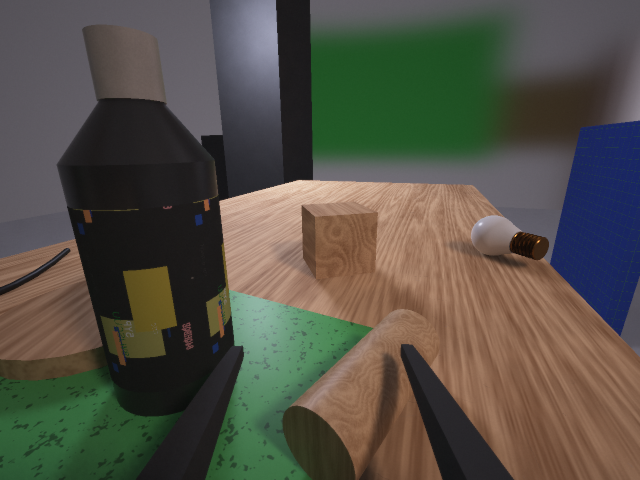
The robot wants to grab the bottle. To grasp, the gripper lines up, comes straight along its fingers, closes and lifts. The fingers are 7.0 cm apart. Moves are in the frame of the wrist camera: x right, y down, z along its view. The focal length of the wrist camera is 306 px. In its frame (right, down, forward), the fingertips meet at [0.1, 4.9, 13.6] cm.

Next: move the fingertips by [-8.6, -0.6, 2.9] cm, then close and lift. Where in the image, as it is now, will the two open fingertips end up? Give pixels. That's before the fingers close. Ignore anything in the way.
[98, 319] and [227, 318]

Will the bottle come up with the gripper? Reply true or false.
true

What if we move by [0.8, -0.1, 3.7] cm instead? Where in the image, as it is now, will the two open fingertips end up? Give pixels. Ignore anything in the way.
[274, 325] and [398, 324]

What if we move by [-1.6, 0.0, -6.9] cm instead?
[95, 462] and [411, 460]

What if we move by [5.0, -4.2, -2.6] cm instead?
[362, 259] and [556, 257]

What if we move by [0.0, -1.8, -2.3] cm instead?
[228, 323] and [416, 321]

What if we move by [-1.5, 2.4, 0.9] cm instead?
[217, 394] and [364, 393]

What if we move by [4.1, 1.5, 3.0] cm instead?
[333, 357] and [462, 356]

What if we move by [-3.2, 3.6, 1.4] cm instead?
[186, 414] and [328, 413]

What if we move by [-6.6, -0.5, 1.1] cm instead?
[111, 331] and [257, 330]
